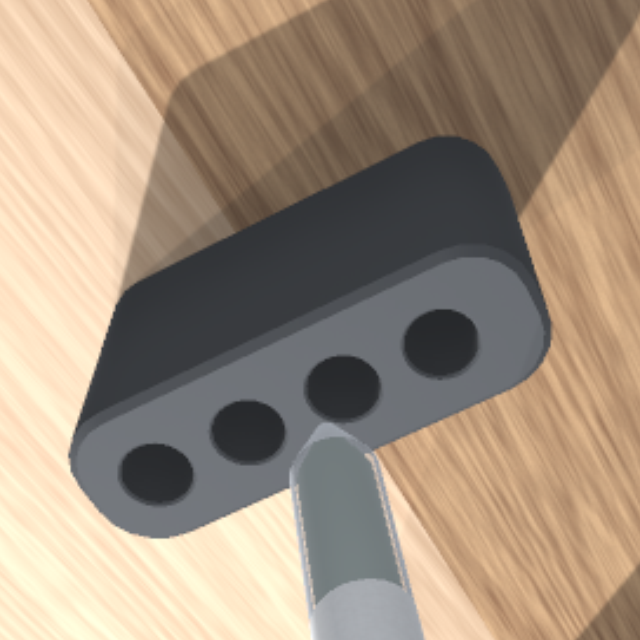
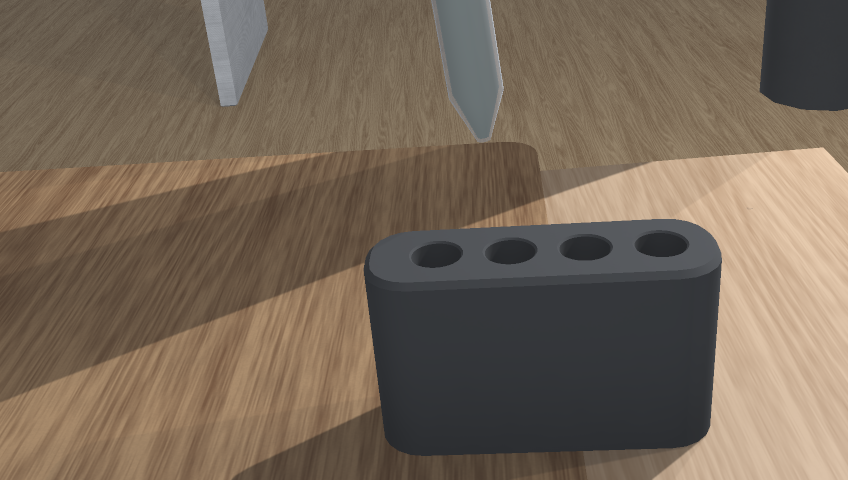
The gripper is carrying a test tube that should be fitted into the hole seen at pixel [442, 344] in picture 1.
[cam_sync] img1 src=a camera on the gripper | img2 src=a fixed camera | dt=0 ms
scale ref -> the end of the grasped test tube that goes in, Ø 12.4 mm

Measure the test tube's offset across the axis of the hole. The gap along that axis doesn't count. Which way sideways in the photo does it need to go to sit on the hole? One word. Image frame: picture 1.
right
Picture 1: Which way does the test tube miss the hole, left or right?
left
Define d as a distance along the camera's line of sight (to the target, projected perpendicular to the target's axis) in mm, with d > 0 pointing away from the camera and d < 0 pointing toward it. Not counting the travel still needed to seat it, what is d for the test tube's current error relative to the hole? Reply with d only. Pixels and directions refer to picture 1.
-8.2
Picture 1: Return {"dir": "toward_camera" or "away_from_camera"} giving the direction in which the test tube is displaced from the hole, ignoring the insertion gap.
{"dir": "toward_camera"}
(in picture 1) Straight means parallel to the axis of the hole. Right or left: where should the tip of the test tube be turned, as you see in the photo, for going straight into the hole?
right
